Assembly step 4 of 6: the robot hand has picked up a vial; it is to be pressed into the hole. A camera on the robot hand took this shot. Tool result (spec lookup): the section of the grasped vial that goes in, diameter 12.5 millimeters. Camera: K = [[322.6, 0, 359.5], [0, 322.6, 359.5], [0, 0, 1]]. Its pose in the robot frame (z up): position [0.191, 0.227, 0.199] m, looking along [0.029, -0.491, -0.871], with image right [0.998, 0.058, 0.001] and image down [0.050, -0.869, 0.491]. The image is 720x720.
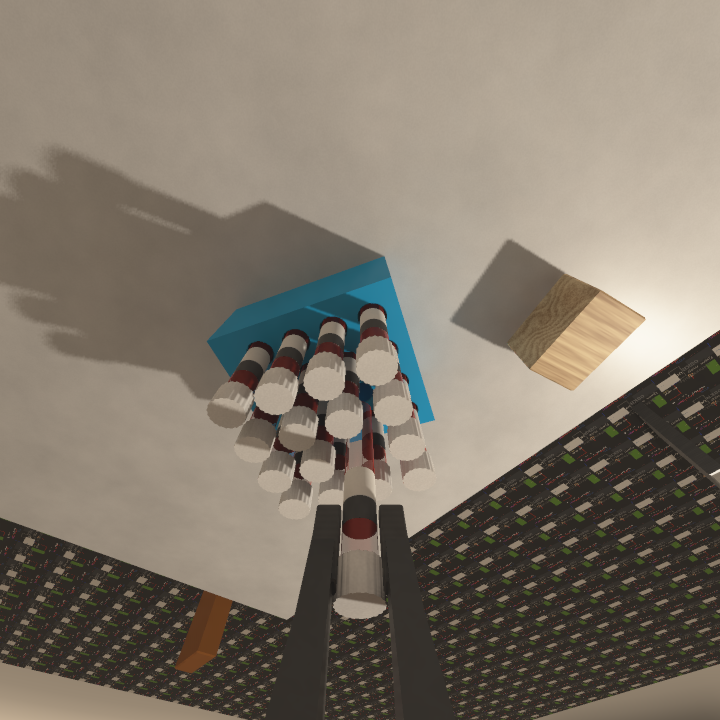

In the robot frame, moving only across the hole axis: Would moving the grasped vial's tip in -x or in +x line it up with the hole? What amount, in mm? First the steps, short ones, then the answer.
Move right ≈ 0.6 mm, along [1.00, 0.06, 0.00]
Move away from the camera ≈ 0.0 mm, along [0.06, -1.00, 0.00]
x: 0.6 × 1.0 + 0.0 × 0.06 = 0.6 mm
Answer: +x, 0.6 mm
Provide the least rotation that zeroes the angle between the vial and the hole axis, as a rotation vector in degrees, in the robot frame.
[0, 0, 0]
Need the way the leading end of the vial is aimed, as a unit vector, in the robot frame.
[0.00, 0.00, -1.00]
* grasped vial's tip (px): [359, 409]
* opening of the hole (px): [360, 392]
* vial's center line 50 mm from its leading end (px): [359, 487]
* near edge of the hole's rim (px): [360, 382]
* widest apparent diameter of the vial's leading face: 21 px
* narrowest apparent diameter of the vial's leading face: 17 px
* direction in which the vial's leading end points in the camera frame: [0.00, -0.49, 0.87]
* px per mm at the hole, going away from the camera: 1.4
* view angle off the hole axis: 35 degrees
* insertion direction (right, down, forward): [0.00, -0.49, 0.87]
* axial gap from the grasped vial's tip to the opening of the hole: 15.1 mm
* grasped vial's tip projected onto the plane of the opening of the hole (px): [359, 392]
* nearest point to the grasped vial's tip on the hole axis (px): [360, 409]
